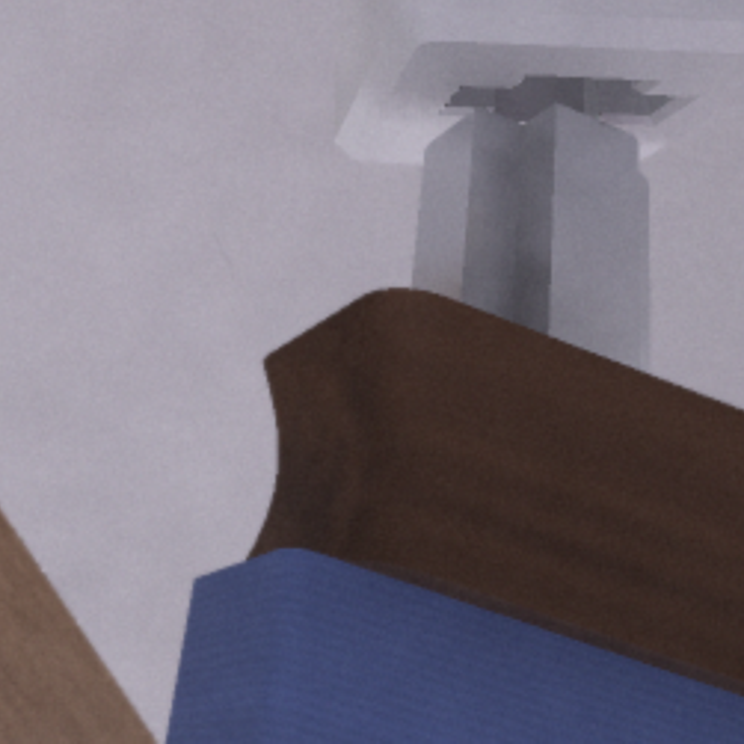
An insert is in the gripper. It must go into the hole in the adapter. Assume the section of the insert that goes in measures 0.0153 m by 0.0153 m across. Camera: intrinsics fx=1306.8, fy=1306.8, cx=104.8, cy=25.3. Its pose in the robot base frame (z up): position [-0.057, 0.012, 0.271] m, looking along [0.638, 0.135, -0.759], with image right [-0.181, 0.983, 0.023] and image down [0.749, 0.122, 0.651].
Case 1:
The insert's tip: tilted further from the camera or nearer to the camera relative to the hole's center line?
Further

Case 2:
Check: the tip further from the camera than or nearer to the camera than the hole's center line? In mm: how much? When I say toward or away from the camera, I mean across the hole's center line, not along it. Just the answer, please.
Nearer, 4.6 mm

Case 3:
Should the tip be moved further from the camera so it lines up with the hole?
Yes

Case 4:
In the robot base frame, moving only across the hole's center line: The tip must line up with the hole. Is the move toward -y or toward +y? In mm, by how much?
+y, 4.0 mm

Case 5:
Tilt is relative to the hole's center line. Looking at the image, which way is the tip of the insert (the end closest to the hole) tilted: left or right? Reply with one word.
right

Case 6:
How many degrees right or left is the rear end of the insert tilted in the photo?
3.3° left.

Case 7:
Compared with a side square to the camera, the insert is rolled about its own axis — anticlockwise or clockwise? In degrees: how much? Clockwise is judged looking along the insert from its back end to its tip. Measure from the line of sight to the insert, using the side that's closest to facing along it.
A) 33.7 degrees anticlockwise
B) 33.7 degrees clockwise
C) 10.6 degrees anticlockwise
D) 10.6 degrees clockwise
B

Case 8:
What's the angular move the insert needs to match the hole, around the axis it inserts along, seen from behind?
21.0 degrees counterclockwise

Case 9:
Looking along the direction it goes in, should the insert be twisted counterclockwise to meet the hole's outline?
Yes.

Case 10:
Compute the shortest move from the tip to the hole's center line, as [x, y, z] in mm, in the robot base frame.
[2.5, 4.0, -1.7]

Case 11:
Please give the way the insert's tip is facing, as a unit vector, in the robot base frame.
[-0.28, 0.19, -0.94]

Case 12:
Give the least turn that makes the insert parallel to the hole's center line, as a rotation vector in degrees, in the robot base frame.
[-10, 16, 6]
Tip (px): [535, 157]
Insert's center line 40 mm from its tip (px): [511, 717]
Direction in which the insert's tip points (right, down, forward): [0.22, -0.80, 0.56]
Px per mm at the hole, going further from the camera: 2.9
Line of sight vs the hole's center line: 76.1 degrees
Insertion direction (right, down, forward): [0.06, -0.95, 0.29]
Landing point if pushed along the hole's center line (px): [533, 93]
